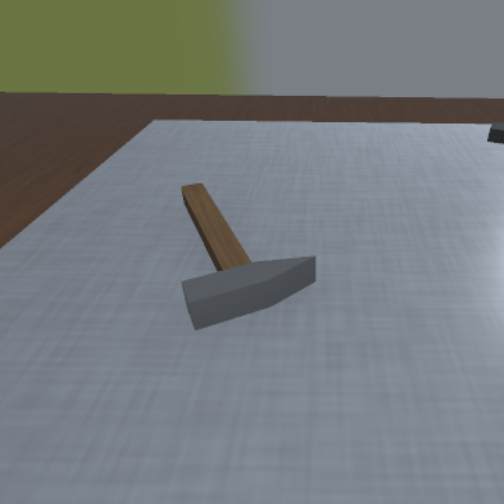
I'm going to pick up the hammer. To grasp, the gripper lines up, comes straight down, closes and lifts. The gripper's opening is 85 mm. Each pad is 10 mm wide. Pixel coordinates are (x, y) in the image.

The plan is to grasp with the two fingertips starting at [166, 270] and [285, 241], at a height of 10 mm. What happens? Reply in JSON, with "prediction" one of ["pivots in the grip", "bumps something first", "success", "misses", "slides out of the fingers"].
{"prediction": "success"}
